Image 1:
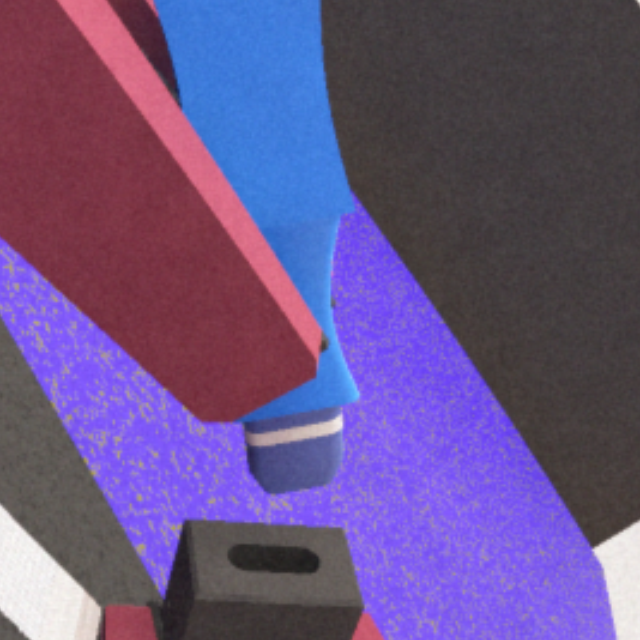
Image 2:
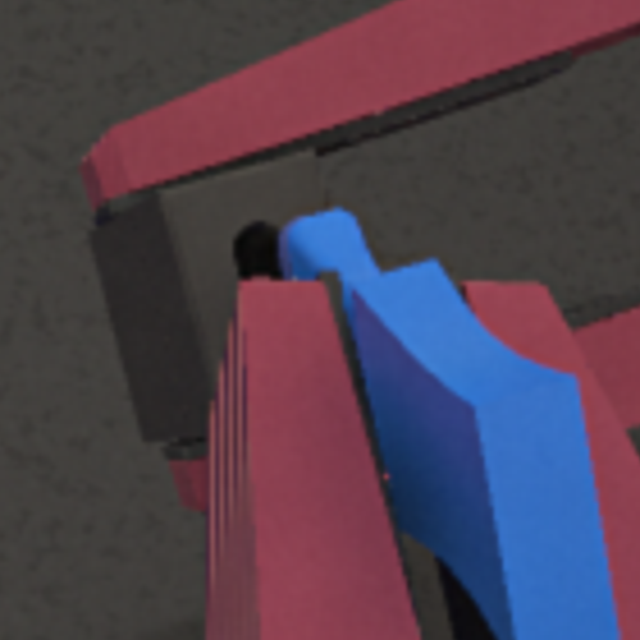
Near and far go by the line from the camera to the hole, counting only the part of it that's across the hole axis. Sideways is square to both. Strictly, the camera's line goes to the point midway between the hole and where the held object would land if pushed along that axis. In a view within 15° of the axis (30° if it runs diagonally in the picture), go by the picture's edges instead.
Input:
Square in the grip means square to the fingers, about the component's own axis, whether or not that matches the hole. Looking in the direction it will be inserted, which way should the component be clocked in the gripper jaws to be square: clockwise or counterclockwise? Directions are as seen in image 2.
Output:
Clockwise
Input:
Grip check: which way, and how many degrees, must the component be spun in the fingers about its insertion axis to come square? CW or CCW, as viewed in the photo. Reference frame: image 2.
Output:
CW 16°
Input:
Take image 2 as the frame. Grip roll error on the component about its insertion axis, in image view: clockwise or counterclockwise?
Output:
counterclockwise
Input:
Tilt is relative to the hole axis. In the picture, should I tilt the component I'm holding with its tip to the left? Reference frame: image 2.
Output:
Yes
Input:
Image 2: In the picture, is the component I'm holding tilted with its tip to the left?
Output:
No
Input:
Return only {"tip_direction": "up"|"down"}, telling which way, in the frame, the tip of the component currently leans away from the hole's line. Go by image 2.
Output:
{"tip_direction": "up"}
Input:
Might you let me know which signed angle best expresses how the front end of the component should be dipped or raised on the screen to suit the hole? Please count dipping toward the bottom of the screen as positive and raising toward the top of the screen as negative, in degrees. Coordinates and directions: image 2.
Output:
+18°
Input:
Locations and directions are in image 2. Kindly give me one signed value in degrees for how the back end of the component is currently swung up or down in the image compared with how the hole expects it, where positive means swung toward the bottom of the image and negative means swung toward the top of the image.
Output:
+18°
